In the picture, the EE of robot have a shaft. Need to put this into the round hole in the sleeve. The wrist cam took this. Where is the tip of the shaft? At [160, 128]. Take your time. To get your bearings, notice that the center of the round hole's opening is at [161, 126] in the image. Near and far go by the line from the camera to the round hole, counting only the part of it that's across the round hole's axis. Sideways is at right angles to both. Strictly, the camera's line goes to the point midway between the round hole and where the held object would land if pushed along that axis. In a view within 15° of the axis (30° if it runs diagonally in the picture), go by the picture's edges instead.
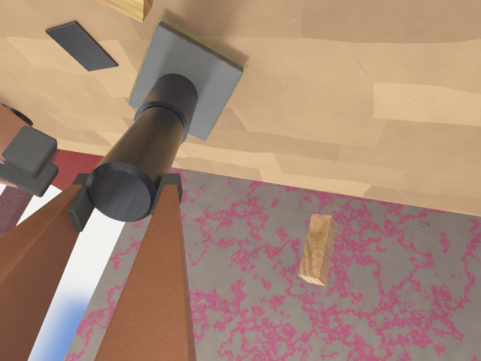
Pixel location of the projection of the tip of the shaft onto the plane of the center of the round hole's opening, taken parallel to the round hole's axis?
[163, 122]
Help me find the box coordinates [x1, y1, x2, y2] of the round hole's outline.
[138, 105, 183, 146]
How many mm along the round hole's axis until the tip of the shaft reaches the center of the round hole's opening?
7.6 mm
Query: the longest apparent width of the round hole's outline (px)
47
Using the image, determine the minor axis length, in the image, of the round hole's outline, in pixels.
39
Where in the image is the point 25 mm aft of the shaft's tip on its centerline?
[149, 148]
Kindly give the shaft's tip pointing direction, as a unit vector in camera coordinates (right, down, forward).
[0.00, -0.49, 0.87]
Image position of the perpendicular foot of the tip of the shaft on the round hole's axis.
[158, 133]
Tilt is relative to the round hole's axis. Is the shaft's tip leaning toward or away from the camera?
It's leaning away from the camera.
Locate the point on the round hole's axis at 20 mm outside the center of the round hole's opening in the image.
[152, 145]
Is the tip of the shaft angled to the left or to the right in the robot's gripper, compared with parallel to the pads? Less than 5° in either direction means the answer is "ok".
ok
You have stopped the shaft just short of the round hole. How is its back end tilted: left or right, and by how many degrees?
Left, 2°
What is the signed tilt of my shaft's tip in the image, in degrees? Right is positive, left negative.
2°
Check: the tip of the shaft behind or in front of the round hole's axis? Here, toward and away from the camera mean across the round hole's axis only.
In front
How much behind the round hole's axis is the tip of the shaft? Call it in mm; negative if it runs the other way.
-3.1
